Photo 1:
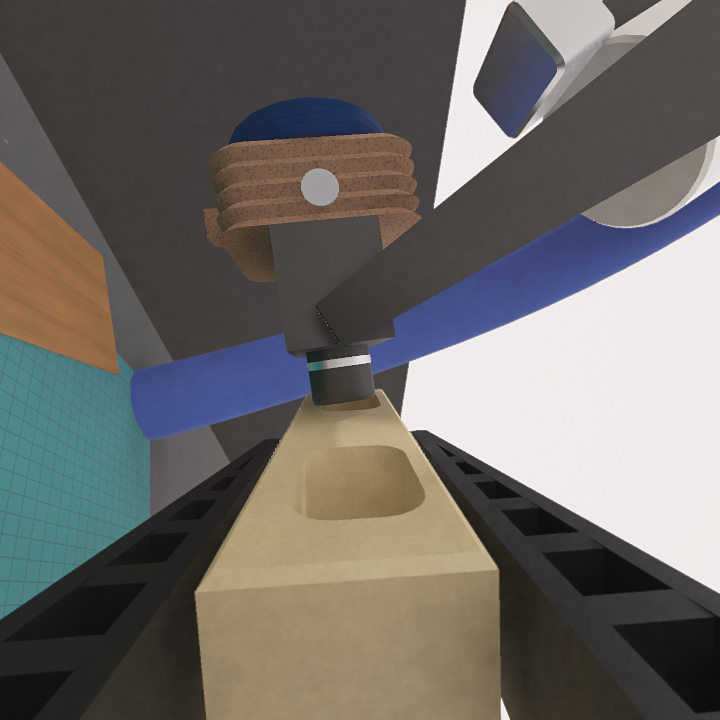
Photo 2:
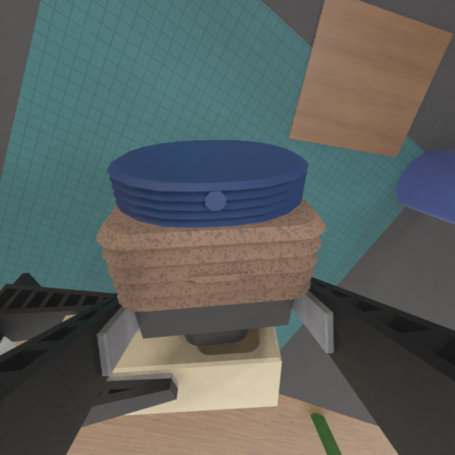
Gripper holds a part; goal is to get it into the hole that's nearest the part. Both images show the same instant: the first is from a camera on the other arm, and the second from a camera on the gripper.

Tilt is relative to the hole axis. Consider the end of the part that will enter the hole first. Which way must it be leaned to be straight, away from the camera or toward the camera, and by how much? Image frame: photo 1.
Away from the camera, 5.6°
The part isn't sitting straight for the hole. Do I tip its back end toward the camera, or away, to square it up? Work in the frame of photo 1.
Toward
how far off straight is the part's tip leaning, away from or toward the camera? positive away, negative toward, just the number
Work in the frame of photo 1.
-5.6°
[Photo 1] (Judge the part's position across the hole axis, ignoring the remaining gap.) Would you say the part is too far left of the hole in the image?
Yes
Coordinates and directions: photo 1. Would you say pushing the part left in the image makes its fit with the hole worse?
Yes
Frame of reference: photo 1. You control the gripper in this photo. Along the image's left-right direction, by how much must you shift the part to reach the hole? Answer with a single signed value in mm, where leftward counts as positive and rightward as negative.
-2 mm
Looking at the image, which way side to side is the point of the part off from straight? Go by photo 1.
Right
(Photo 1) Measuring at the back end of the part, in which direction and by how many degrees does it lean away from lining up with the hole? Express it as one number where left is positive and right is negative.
+5.1°
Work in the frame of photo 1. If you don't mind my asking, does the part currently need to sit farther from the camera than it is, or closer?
farther
